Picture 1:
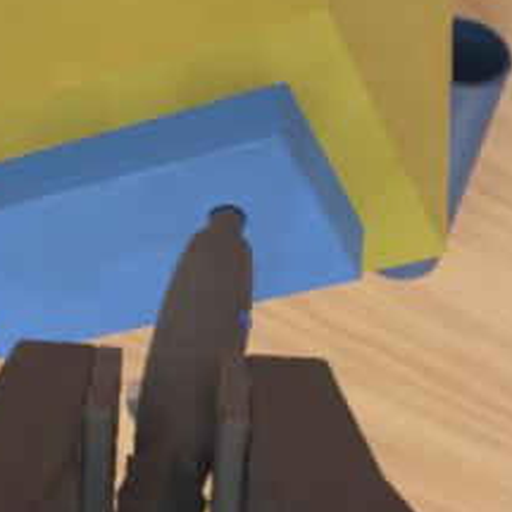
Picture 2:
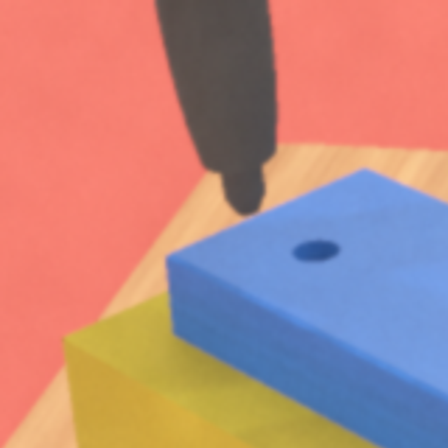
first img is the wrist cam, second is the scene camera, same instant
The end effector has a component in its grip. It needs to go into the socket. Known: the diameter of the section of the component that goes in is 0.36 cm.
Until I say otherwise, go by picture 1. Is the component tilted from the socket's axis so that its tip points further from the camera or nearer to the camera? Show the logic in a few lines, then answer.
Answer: Tip at x=227, y=215
30 mm back along its center line: x=177, y=439
If it were straight, that would be at x=197, y=461
The difference has a component of 17.2 px nearer to the camera
At about 6.35 px/mm, that's 17.2 / 6.35 = 2.7 mm
Its rear end leans asin(2.7 / 30) = 5° that way, so its tip points further from the camera
Final answer: Further
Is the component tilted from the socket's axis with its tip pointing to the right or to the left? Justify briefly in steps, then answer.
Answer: Tip at x=227, y=215
30 mm back along its center line: x=177, y=439
If it were straight, that would be at x=197, y=461
The difference has a component of 22.7 px to the left
At about 11.18 px/mm, that's 22.7 / 11.18 = 2.0 mm
Its rear end leans asin(2.0 / 30) = 4° that way, so its tip points to the right
Final answer: Right
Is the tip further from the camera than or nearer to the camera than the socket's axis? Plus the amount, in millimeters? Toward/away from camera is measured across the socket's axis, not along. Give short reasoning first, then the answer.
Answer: Picture 1: tip at x=227, y=215, socket at x=227, y=218
Picture 2: tip at x=248, y=210, socket at x=316, y=251
Let g be the gap along the axis, d the offset away from picture 1's camera, and s the offset to the right in picture 1
s ≈ 0.0 mm
In picture 1 it looks -0.3 mm out along the axis: 0.74 g + 0.68 d = -0.3
In picture 2 it looks -5.4 mm across the axis (right is positive): 0.99 d - 0.17 s = -5.4
Solving: g = 4.6 mm, d = -5.5 mm
Final answer: 5.5 mm nearer
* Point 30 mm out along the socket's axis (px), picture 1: x=198, y=452
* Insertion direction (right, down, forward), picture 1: [0.13, -0.82, 0.56]
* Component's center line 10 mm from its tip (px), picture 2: x=229, y=102
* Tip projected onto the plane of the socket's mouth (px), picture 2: x=252, y=261
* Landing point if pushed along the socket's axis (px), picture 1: x=232, y=181
